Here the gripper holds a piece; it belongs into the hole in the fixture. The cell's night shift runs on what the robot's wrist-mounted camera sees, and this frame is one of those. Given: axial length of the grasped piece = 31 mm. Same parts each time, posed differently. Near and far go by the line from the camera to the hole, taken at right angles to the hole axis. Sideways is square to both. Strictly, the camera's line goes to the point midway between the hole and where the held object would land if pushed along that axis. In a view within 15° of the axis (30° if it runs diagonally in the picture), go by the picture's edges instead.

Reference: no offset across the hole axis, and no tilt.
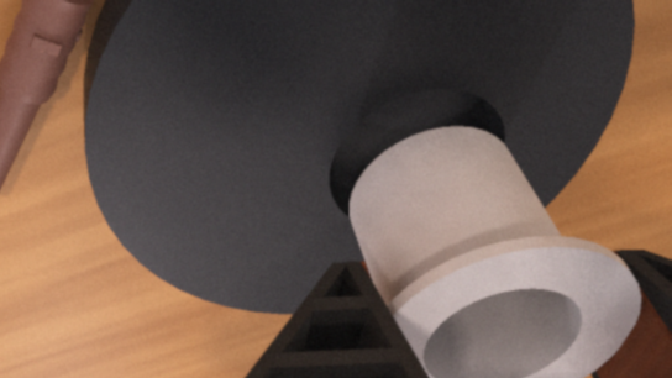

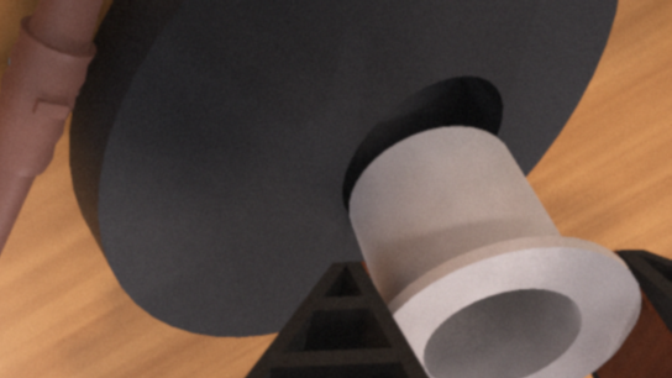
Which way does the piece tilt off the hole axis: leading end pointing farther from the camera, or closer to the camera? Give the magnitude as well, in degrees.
Farther, 14.3 degrees
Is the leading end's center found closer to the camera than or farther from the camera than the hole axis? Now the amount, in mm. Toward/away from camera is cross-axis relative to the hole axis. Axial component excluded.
Farther, 3 mm
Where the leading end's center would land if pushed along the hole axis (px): (414, 178)

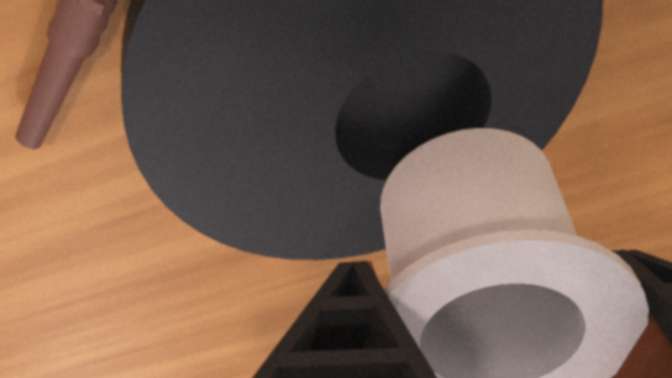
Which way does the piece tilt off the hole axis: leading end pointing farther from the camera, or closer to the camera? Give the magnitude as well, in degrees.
Farther, 5.3 degrees
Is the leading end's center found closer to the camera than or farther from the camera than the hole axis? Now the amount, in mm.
Closer, 4 mm
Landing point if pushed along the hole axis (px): (417, 95)

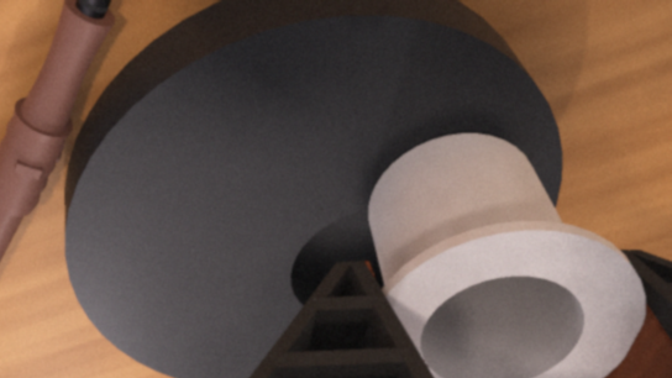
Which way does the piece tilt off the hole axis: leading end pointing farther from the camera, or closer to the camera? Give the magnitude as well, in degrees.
Farther, 8.7 degrees
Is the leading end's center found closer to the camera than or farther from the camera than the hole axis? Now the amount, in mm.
Closer, 11 mm
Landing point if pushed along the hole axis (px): (441, 187)

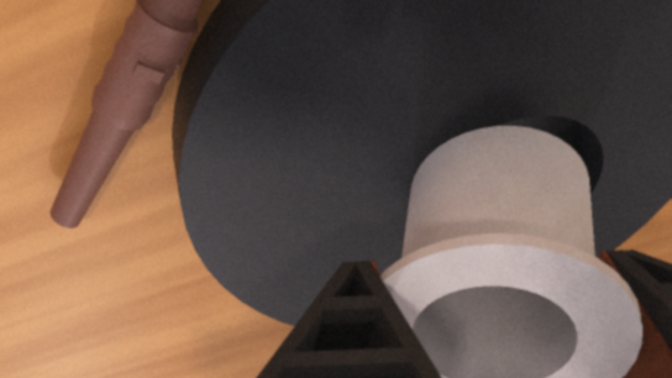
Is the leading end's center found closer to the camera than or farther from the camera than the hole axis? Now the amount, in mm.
Closer, 6 mm
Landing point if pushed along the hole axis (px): (485, 175)

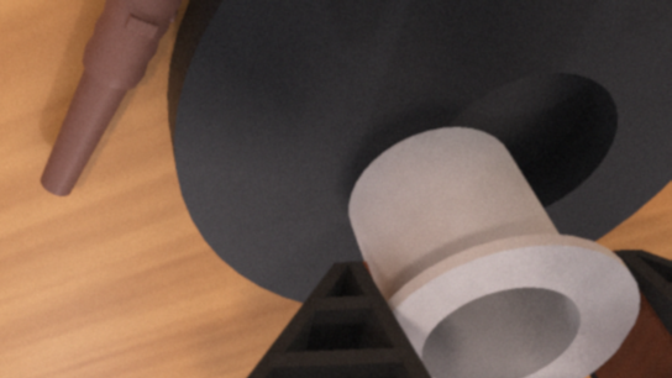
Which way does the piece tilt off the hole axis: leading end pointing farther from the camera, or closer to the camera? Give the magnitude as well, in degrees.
Farther, 0.9 degrees
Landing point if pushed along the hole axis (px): (423, 182)

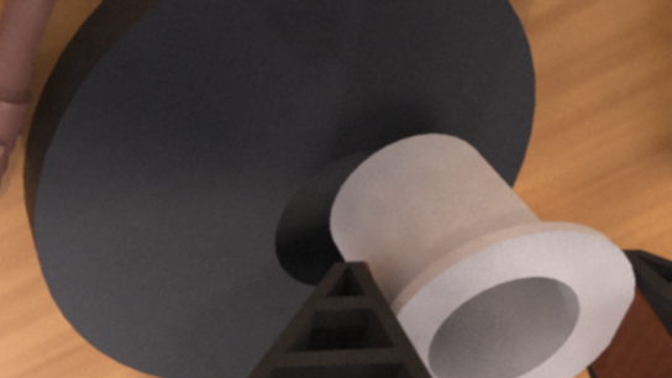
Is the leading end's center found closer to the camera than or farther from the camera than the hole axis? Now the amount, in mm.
Closer, 2 mm
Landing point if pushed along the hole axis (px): (390, 184)
